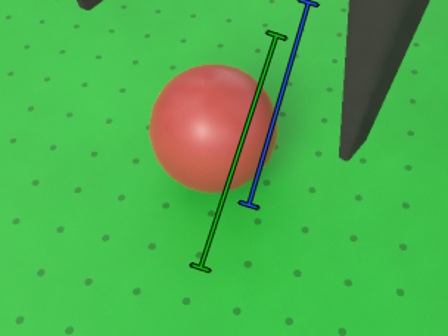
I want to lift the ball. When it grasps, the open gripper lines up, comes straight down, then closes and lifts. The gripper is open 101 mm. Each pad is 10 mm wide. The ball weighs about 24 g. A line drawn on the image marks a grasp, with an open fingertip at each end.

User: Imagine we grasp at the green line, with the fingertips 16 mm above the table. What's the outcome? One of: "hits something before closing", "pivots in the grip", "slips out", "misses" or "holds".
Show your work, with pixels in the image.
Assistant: Open fingertips: [200, 267] and [276, 35]
Way in: clear.
The fingers overlap it by 26 mm from their tips.
Width at the pads: 41 mm
Once gripped, the pads press on it about 20° from head-on.
Weight: about 24 g
Center of mass: [213, 127], 10 mm horizontally from the middle of where it's gripped
The pads can hold that.
Answer: holds
